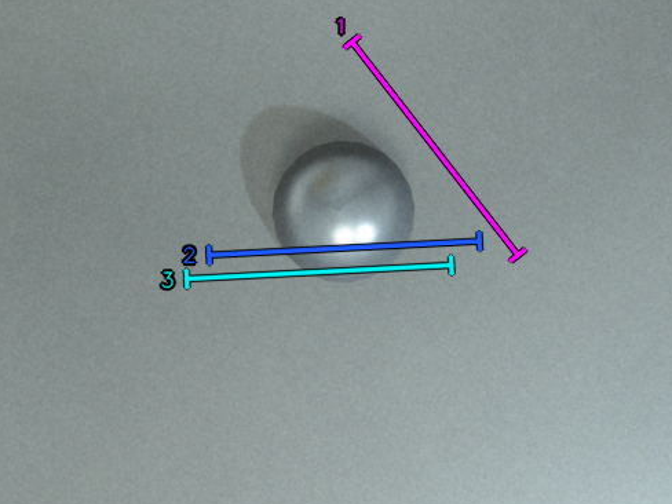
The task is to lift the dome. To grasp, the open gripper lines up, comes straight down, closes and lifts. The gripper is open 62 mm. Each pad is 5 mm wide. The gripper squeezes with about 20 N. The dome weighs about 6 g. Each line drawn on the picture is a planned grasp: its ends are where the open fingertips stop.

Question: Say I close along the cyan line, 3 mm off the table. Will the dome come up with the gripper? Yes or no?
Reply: No
